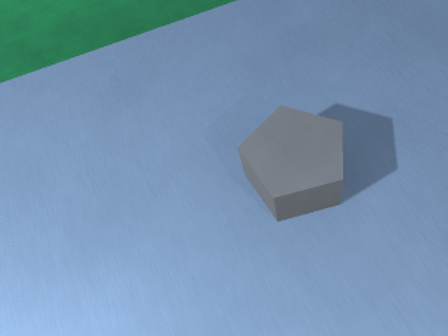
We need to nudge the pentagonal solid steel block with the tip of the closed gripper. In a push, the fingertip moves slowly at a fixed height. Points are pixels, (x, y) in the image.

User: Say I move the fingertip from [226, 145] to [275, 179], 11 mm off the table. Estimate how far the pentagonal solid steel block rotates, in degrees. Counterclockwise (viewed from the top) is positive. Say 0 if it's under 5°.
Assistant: 30
